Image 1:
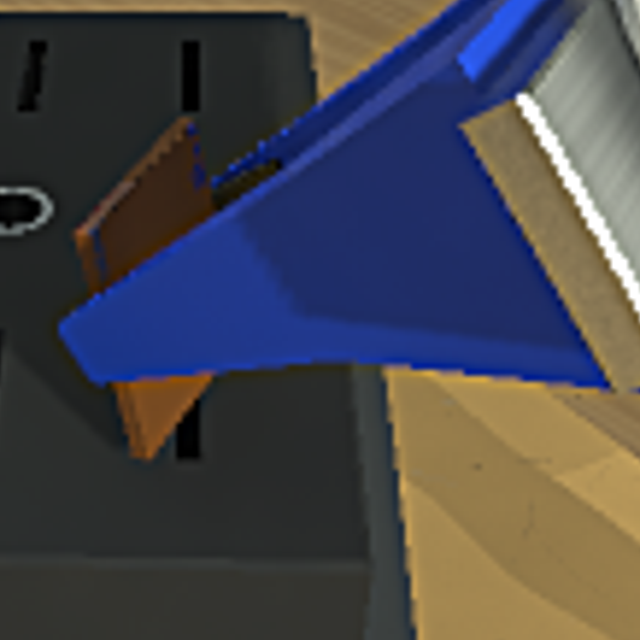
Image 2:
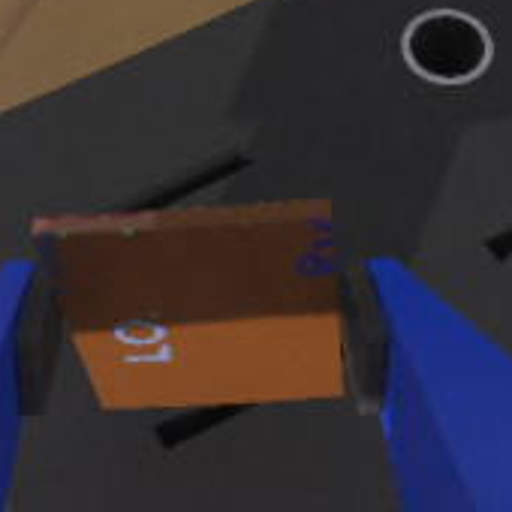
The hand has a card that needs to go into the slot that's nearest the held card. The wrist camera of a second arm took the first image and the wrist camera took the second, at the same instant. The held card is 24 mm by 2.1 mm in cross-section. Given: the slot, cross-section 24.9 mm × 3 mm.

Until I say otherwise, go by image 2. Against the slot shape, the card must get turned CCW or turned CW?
CCW

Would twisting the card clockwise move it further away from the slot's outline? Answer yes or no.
Yes

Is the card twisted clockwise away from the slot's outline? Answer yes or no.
Yes

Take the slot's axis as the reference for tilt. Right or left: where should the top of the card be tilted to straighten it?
right

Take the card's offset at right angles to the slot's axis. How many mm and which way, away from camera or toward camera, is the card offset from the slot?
2.5 mm toward the camera.

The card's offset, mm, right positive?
-4.4 mm

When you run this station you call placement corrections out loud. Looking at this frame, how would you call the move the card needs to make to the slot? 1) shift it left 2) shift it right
2

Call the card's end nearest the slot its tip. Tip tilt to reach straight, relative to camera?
10° away from the camera.

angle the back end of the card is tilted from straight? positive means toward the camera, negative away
-10°

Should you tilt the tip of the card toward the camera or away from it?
away
